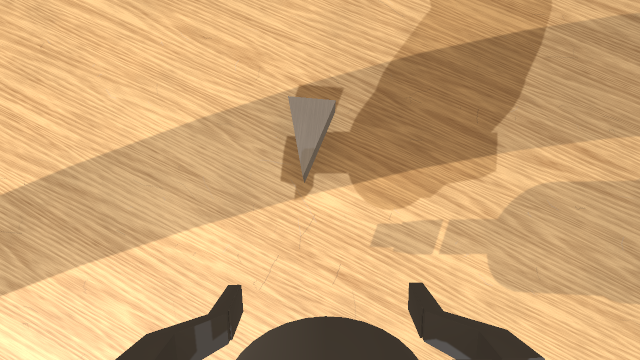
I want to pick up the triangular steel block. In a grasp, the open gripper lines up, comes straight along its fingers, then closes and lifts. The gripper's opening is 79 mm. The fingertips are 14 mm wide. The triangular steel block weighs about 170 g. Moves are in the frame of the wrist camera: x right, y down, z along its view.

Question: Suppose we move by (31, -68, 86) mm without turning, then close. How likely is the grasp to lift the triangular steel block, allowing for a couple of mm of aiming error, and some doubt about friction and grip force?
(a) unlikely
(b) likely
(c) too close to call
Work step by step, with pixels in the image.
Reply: Open fingertips: (312, 164) and (420, 162)
Their height above the table: 10 mm
Way in: a finger hits the triangular steel block at (302, 176).
Answer: a

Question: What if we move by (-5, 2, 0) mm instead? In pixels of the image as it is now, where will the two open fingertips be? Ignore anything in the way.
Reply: (231, 303) and (396, 301)

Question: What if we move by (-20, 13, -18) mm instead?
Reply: (184, 342) and (371, 340)

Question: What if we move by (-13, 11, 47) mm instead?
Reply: (239, 290) and (368, 288)
